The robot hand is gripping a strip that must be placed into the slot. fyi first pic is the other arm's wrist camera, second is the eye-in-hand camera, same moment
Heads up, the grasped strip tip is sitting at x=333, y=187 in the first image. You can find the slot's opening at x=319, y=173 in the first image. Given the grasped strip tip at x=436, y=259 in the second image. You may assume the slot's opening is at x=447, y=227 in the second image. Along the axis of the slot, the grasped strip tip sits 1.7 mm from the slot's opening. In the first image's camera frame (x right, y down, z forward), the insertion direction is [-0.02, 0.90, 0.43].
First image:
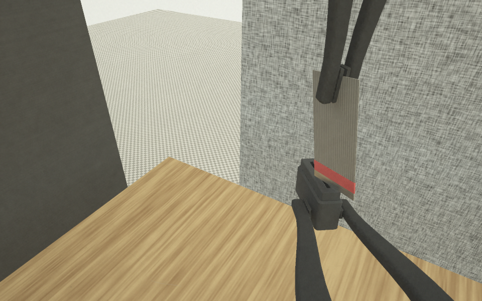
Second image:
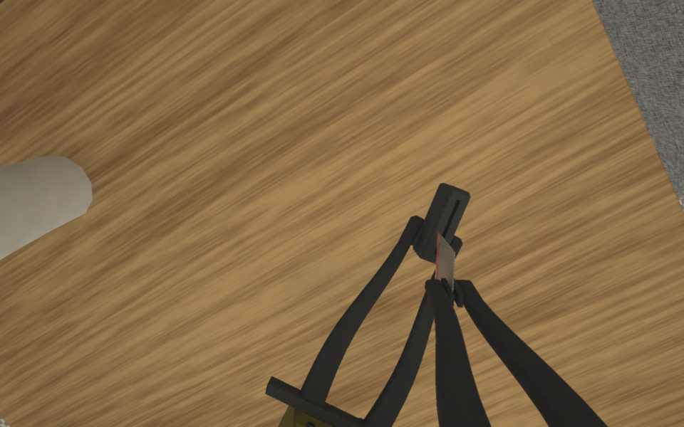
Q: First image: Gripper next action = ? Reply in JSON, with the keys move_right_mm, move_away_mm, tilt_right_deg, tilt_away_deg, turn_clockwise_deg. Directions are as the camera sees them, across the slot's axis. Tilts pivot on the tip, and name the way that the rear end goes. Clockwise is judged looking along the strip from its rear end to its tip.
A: {"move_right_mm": -8.1, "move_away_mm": 15.3, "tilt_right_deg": 7, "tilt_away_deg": 3, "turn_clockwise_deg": 20}
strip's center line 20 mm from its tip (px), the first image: x=333, y=152
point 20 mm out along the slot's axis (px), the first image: x=323, y=141
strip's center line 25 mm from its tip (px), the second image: x=442, y=270
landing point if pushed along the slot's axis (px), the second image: x=435, y=258
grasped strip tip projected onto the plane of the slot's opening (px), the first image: x=332, y=189
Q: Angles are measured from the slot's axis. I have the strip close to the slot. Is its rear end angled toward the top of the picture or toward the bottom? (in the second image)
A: Top
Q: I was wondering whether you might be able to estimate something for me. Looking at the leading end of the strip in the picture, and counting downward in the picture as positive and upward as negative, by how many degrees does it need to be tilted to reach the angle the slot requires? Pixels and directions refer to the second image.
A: -3°
